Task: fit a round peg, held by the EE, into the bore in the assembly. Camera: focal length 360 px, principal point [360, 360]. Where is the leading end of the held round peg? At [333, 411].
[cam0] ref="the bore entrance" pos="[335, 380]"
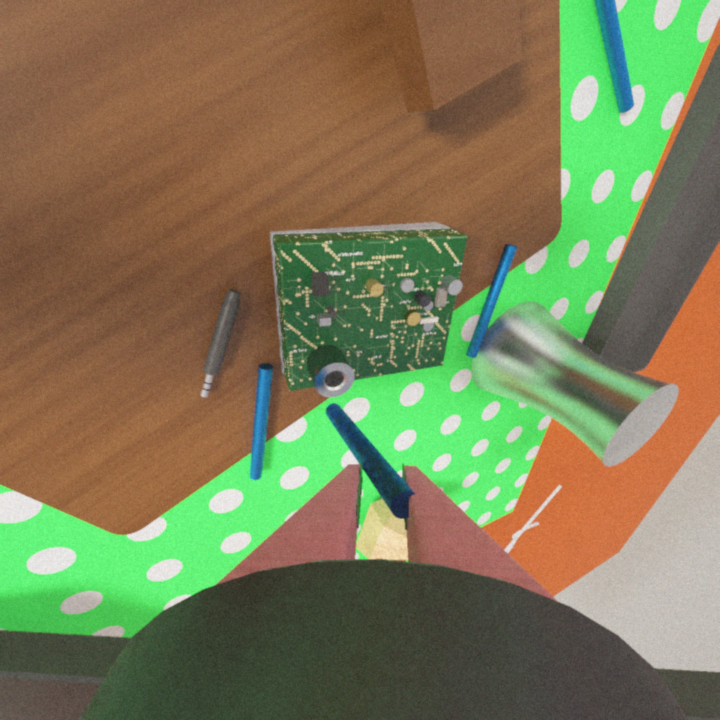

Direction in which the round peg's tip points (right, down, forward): [-0.30, -0.16, 0.94]
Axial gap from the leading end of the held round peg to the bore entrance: 10 mm
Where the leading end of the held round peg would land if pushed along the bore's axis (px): [327, 397]
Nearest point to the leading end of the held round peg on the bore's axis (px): [341, 393]

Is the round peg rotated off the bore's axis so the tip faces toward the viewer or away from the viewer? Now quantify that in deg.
21° away

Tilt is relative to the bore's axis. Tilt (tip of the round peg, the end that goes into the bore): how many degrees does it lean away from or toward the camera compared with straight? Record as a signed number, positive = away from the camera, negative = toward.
21°

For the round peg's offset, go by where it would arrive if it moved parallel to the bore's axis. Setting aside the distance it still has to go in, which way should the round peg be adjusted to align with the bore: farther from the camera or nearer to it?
Nearer
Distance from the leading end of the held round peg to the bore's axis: 10 mm
